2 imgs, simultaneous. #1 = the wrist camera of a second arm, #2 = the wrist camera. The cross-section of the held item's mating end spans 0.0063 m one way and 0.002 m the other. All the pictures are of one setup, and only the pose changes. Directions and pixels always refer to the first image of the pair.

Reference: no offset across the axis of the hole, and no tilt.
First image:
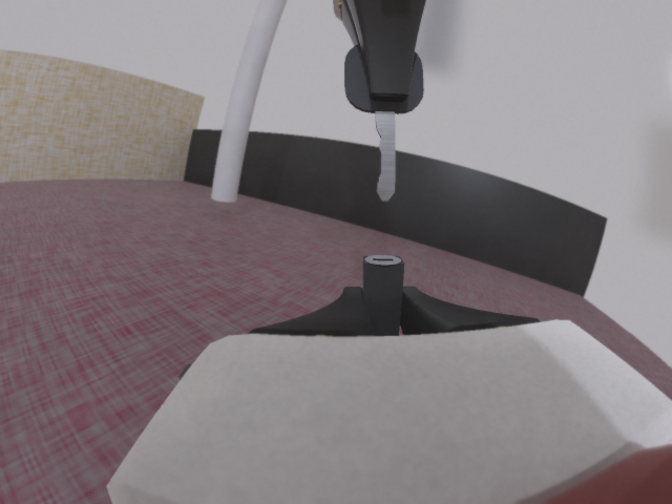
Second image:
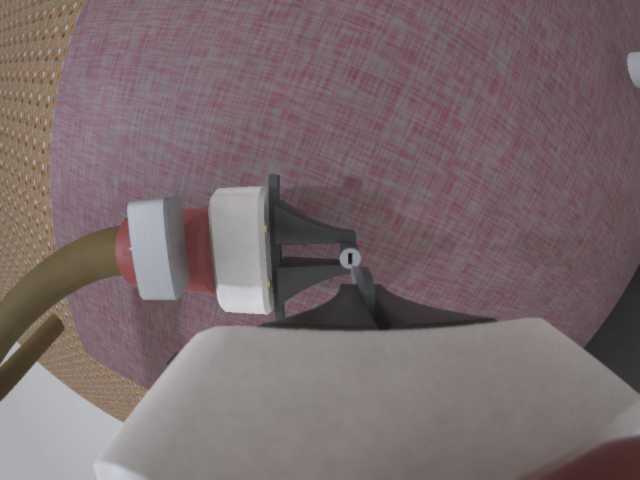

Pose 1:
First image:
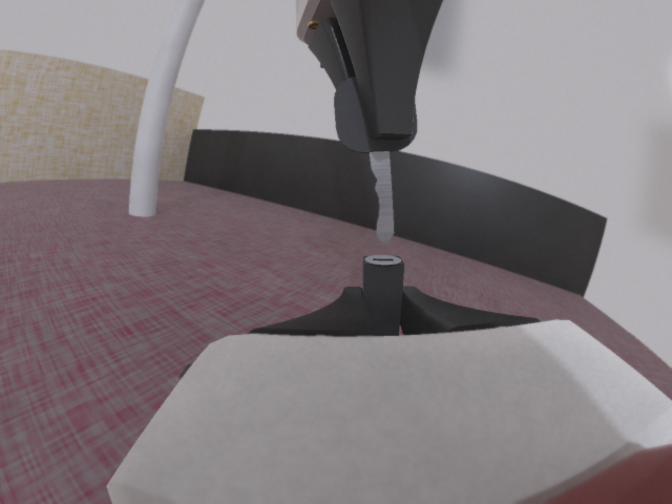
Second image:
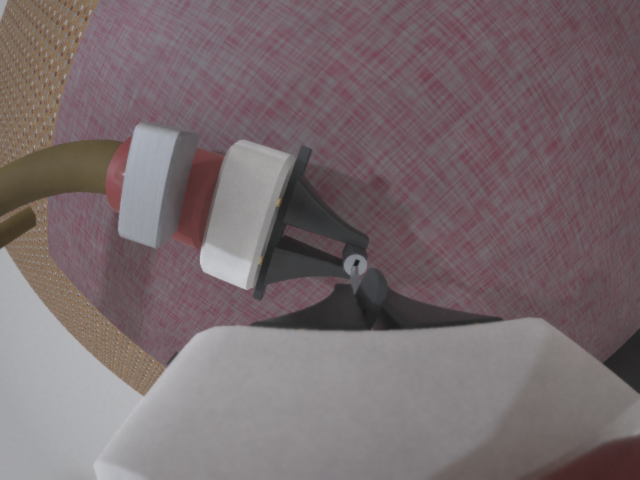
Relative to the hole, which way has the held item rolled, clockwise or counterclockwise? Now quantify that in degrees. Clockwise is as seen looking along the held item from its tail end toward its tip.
0 degrees

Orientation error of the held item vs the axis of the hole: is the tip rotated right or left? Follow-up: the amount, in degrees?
4 degrees right

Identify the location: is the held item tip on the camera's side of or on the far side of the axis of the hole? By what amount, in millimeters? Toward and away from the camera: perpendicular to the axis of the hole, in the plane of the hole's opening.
1 mm to the camera's side

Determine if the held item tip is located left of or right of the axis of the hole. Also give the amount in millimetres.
0 mm

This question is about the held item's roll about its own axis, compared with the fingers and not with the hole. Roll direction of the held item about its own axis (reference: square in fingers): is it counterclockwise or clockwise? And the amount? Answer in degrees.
21 degrees clockwise

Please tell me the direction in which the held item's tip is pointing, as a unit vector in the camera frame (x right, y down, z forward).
[0.08, 0.97, 0.23]

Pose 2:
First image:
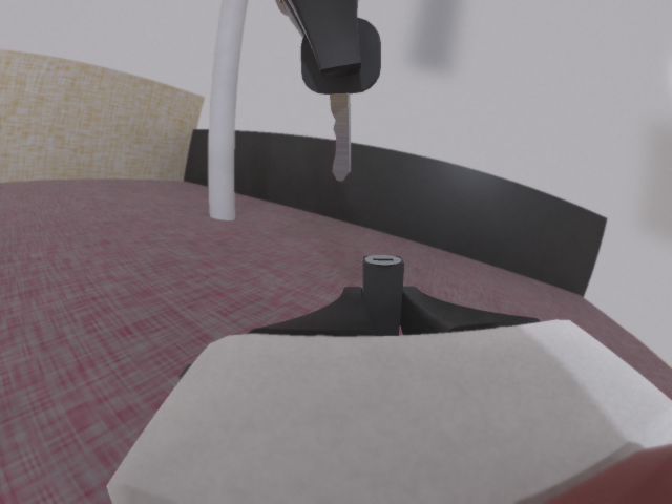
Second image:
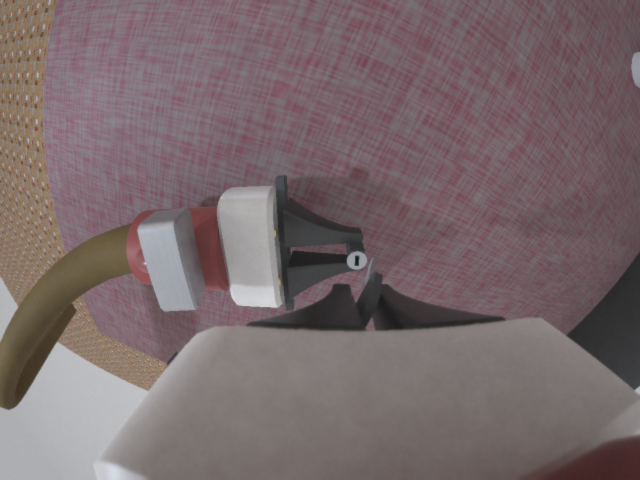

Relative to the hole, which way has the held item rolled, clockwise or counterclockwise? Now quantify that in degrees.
19 degrees clockwise

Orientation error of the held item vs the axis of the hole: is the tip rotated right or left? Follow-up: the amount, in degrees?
0 degrees

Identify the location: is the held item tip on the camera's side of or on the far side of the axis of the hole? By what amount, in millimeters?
4 mm to the far side

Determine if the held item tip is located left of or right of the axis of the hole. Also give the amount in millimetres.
15 mm left

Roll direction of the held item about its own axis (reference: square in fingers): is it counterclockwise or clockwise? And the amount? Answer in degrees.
19 degrees clockwise

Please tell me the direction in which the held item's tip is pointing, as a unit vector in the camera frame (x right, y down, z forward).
[0.01, 0.88, 0.47]

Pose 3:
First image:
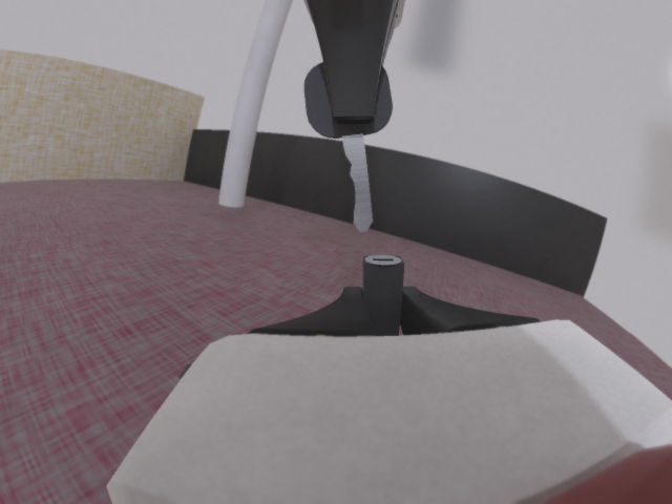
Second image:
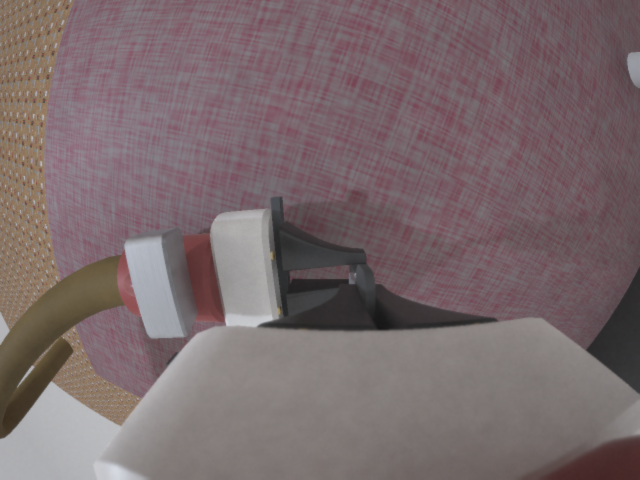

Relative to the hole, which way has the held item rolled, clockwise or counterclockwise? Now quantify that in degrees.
3 degrees clockwise

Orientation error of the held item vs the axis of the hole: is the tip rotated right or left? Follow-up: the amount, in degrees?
7 degrees right

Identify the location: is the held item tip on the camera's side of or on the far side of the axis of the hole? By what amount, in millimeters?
7 mm to the camera's side

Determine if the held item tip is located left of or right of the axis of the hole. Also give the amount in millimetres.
7 mm left

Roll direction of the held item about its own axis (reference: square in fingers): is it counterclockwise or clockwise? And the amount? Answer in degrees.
0 degrees

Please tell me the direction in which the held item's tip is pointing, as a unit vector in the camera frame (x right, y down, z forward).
[0.11, 0.97, 0.21]
